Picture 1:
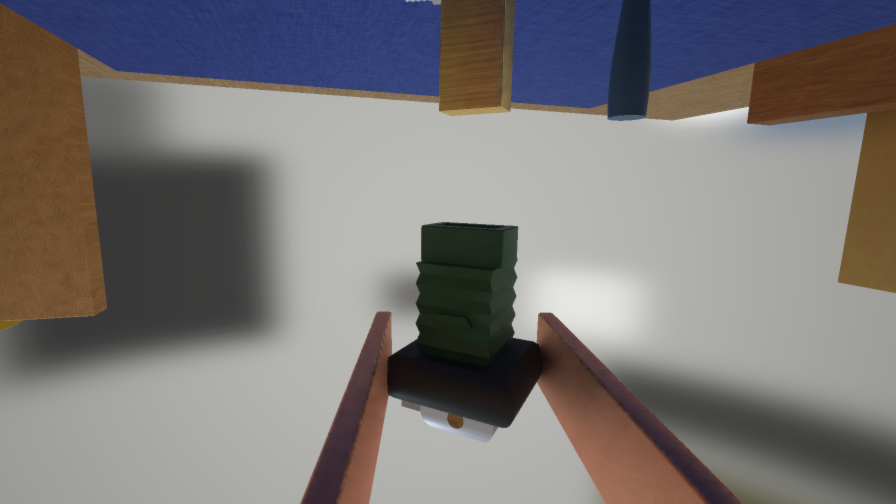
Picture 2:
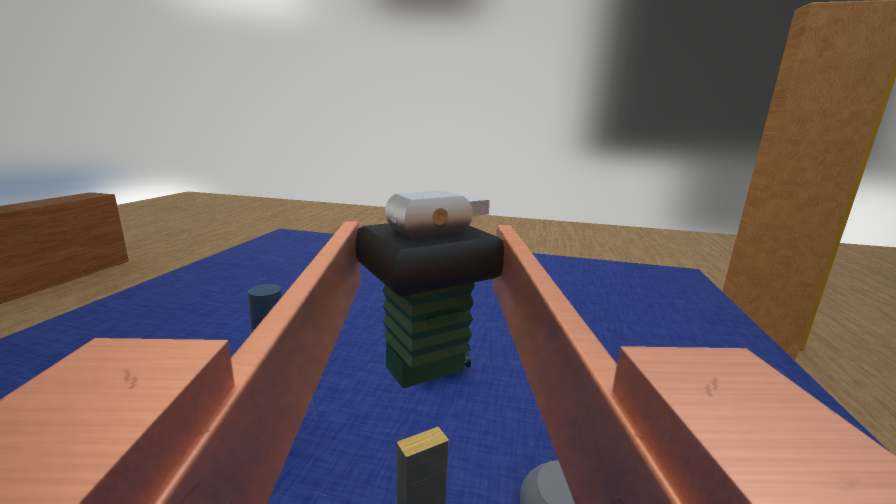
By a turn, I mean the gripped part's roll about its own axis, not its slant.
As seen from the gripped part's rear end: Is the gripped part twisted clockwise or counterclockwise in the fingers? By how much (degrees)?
counterclockwise, 28.5 degrees
